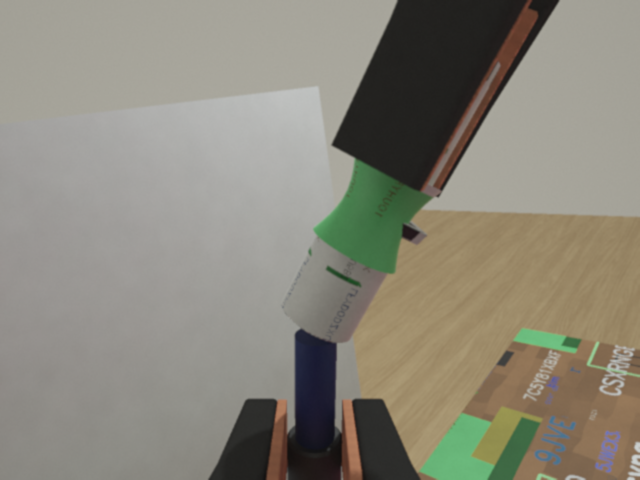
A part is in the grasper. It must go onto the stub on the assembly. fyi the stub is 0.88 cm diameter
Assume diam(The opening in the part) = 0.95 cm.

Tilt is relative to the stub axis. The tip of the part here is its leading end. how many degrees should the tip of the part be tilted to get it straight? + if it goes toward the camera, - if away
-2.4°
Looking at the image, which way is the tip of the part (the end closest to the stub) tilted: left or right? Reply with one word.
left
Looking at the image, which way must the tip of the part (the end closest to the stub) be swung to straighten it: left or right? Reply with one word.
right
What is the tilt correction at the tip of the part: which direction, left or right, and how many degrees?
Right, 26.2°
